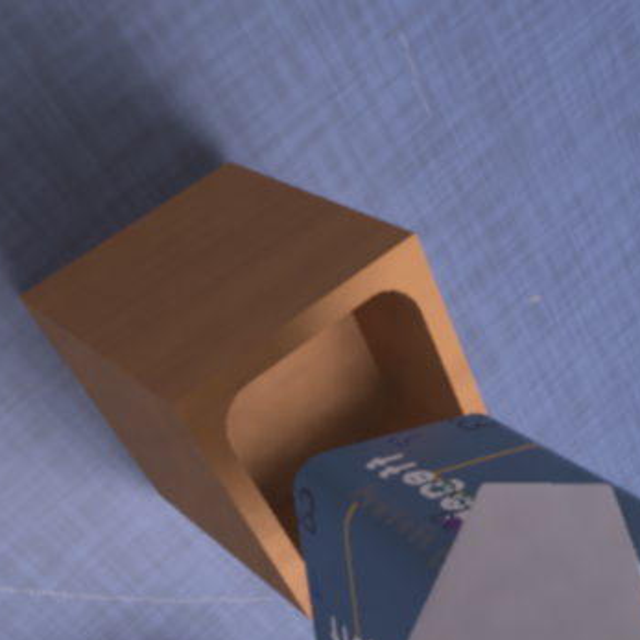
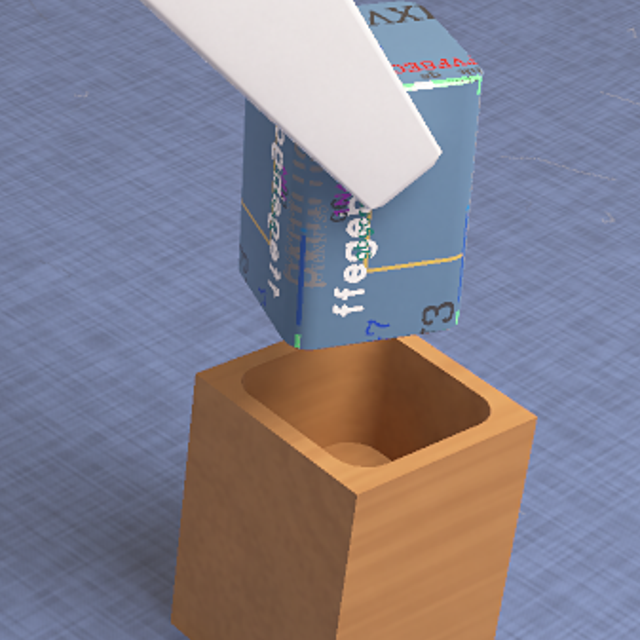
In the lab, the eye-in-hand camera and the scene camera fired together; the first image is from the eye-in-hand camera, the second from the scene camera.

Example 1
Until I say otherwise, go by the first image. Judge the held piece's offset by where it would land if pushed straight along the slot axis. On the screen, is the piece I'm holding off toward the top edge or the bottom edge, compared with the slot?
bottom

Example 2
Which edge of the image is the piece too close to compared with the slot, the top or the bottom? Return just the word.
bottom

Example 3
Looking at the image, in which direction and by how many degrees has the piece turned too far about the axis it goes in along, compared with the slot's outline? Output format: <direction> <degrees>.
clockwise 22

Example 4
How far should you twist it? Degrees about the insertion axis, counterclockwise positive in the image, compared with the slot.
+22

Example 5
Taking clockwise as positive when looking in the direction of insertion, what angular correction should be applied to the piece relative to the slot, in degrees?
-22°

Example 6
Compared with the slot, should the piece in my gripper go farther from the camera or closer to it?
It should go farther from the camera.

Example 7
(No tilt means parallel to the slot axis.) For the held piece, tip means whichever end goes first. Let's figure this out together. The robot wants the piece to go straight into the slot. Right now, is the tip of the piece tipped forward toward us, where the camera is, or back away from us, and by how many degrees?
Back away from us, 3 degrees.

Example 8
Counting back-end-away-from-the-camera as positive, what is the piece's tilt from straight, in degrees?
-3 degrees

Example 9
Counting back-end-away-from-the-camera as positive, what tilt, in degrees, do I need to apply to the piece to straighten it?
3 degrees
